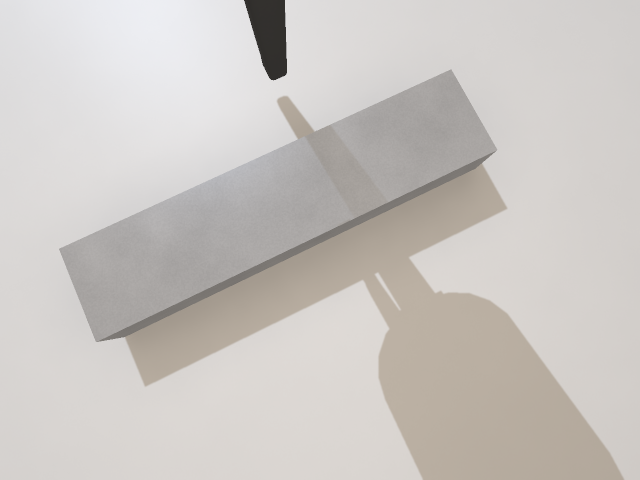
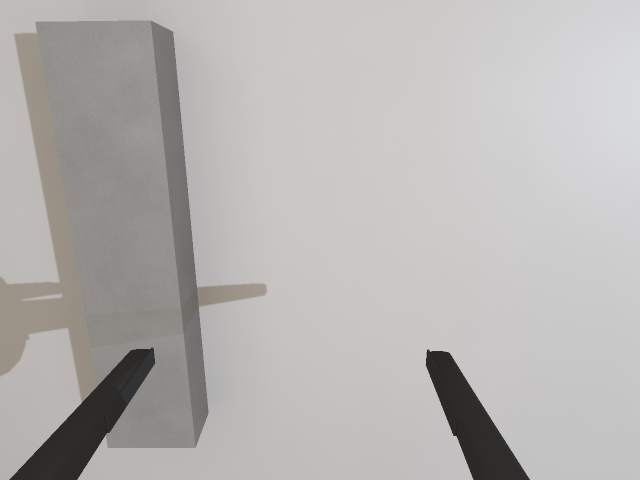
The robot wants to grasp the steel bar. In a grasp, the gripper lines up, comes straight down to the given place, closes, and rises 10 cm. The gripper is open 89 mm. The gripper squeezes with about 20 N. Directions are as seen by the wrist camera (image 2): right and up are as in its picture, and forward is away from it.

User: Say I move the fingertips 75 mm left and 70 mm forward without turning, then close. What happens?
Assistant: It swings in the fingers, since they grip too far from its center of mass.
